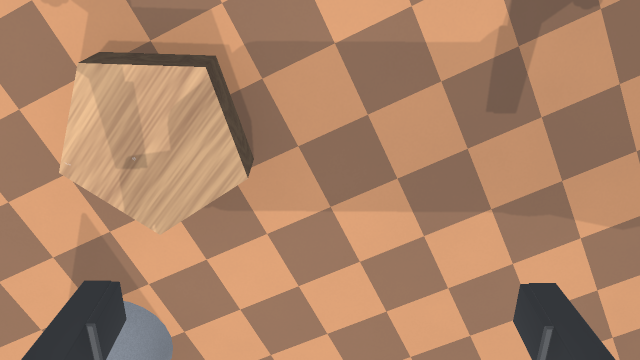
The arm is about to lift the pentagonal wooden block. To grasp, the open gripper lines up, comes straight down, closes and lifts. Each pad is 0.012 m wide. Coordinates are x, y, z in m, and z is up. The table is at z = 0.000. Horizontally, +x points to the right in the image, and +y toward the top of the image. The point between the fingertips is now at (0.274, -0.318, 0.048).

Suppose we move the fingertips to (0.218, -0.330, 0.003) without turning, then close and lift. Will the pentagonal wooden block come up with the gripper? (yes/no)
no

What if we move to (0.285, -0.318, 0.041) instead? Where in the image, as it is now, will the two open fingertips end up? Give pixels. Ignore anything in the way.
(173, 281) and (546, 283)

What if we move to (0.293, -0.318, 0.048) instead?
(198, 300) and (591, 302)
